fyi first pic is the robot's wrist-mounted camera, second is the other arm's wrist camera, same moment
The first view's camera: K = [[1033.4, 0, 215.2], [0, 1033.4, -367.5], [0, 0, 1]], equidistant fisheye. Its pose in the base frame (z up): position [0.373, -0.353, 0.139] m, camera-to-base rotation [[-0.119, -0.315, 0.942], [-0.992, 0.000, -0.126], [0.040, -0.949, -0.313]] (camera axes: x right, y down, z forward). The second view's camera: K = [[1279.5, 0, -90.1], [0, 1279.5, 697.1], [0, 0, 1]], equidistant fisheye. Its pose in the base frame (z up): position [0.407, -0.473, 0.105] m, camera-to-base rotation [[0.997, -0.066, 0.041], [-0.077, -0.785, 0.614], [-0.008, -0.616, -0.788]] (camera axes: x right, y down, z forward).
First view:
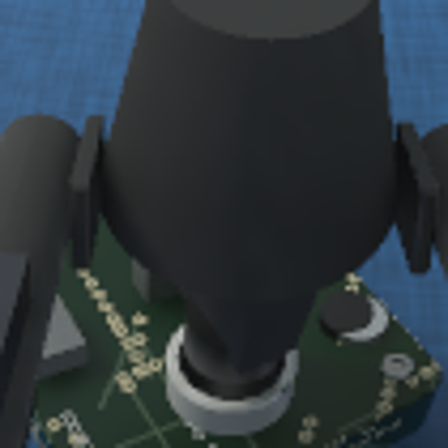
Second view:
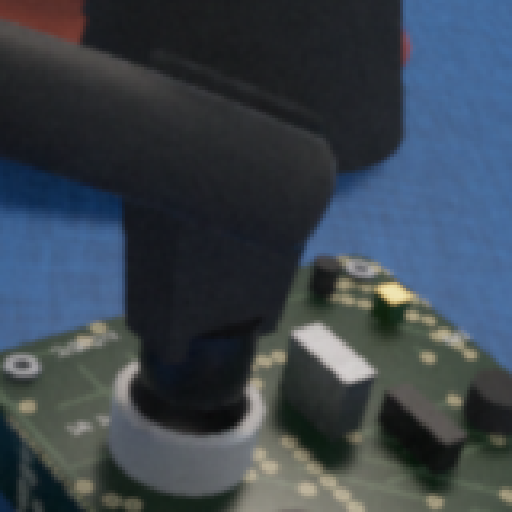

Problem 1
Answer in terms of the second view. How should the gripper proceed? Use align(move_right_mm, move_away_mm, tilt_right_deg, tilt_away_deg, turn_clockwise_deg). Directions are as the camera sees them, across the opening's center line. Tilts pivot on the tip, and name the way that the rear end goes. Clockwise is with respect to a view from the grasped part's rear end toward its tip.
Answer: align(0.0, 0.1, 0, 0, 0)

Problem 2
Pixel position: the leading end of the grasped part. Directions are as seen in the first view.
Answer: (233, 346)

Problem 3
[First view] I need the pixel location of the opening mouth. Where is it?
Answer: (232, 357)

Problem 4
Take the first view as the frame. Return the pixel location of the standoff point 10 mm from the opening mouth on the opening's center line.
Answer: (236, 316)

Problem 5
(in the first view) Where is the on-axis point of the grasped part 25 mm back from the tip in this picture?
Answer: (244, 228)

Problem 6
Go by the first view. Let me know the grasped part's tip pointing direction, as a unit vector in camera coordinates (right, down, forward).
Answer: [-0.04, 0.95, 0.31]

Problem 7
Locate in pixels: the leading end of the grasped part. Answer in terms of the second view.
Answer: (193, 374)

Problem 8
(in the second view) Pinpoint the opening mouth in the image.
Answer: (189, 395)

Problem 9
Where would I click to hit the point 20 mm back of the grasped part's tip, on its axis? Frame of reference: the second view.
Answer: (220, 213)

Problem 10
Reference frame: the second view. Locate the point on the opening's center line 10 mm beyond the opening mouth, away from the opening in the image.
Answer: (202, 320)

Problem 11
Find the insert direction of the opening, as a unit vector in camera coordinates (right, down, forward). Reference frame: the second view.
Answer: [0.01, 0.62, 0.79]

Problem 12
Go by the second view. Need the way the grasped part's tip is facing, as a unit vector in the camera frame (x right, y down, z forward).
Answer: [0.01, 0.62, 0.79]

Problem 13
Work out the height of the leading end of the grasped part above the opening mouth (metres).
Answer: 0.003

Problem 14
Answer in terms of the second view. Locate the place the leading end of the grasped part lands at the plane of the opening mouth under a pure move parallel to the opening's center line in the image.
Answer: (189, 396)

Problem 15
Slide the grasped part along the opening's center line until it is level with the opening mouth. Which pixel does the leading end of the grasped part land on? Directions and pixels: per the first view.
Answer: (232, 358)
